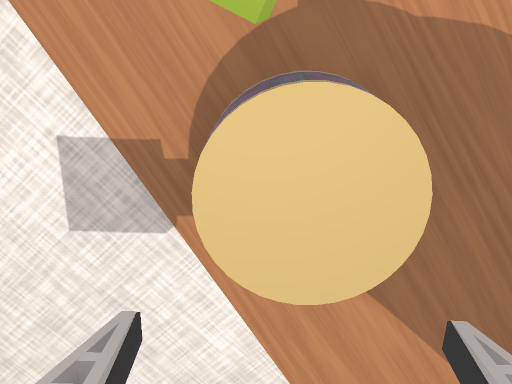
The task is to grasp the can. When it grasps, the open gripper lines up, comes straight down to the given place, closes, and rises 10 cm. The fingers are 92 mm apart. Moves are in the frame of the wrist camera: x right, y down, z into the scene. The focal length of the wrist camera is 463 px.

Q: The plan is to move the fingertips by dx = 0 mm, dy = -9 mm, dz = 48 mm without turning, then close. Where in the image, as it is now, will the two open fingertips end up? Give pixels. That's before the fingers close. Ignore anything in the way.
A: [171, 270] and [396, 277]

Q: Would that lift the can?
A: No.
